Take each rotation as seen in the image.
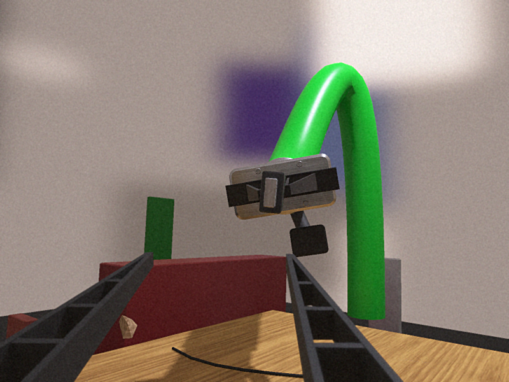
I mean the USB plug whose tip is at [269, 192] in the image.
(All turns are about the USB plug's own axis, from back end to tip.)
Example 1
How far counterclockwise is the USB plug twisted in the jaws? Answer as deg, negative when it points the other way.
-14
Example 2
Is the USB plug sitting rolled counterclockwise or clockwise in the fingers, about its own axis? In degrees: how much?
Clockwise, 14 deg
